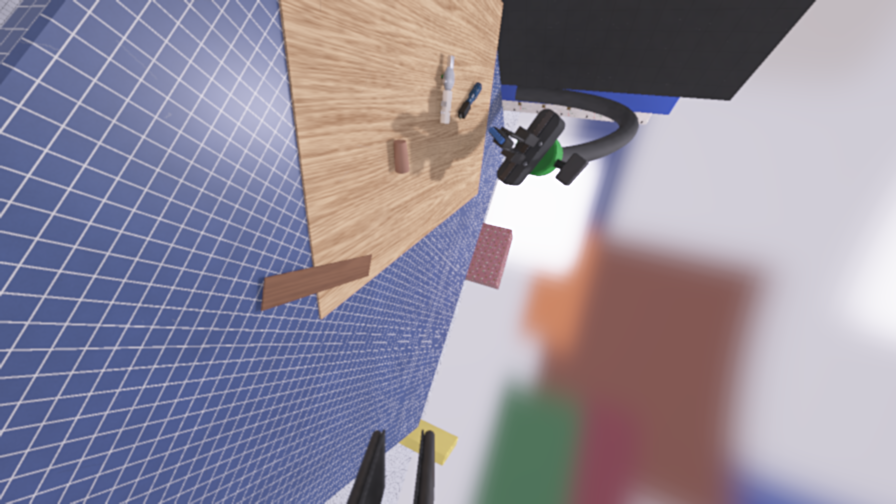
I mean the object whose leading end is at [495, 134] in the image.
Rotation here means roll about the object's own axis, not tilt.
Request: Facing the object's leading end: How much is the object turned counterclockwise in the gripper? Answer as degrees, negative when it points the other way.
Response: -8

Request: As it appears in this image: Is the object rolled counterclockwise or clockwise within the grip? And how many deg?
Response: clockwise, 8°
